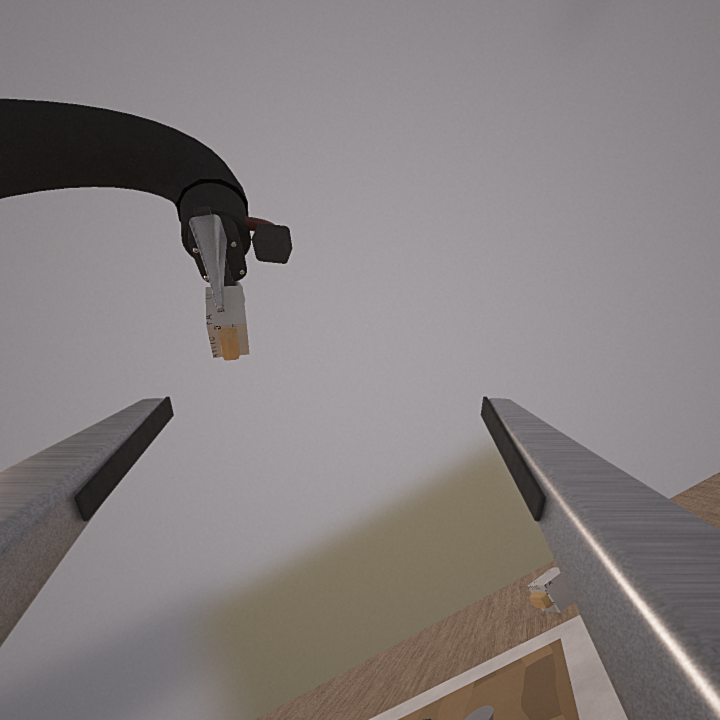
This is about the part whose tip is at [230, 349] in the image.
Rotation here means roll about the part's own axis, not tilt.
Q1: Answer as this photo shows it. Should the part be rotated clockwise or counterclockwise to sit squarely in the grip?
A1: counterclockwise
